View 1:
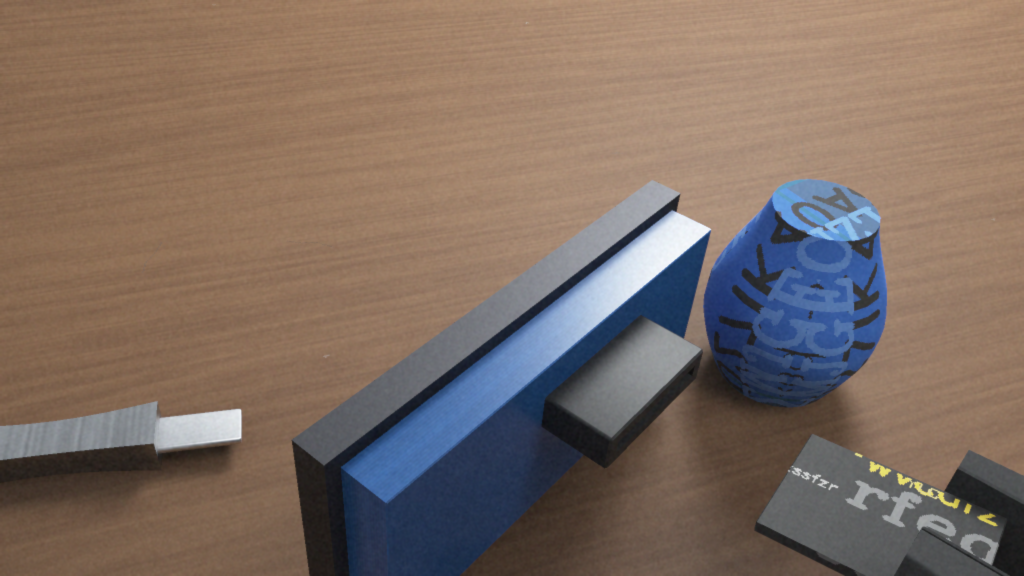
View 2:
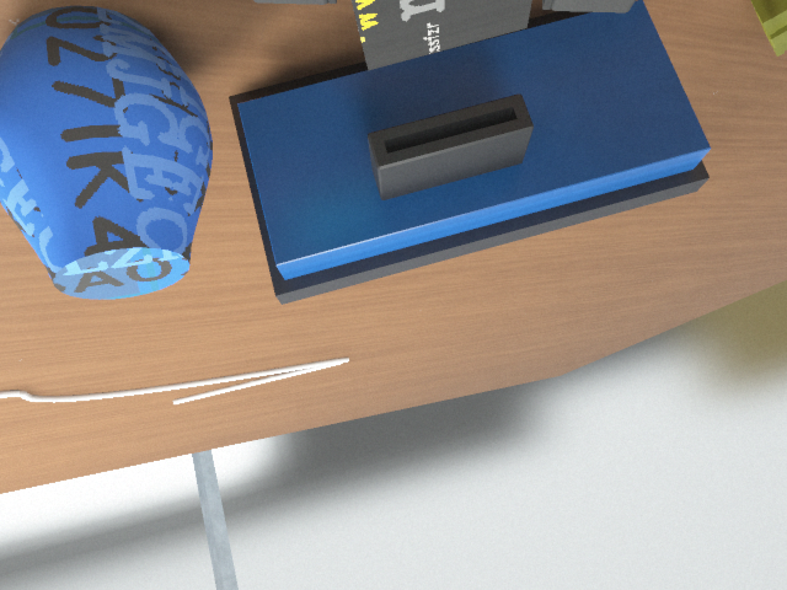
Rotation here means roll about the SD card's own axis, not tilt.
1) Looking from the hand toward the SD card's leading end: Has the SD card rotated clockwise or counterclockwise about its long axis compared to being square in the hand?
Counterclockwise
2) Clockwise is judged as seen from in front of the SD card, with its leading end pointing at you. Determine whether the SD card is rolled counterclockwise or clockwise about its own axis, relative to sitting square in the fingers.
Clockwise
